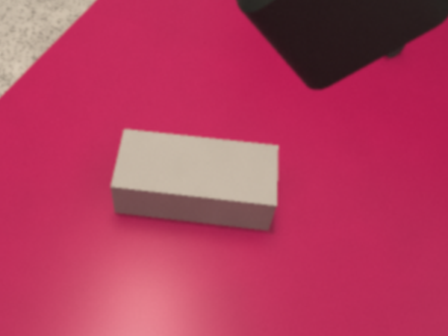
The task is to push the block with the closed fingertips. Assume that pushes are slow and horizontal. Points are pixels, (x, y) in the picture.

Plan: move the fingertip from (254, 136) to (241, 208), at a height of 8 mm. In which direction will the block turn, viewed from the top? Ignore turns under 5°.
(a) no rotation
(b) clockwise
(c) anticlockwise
b

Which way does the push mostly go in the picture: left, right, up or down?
down
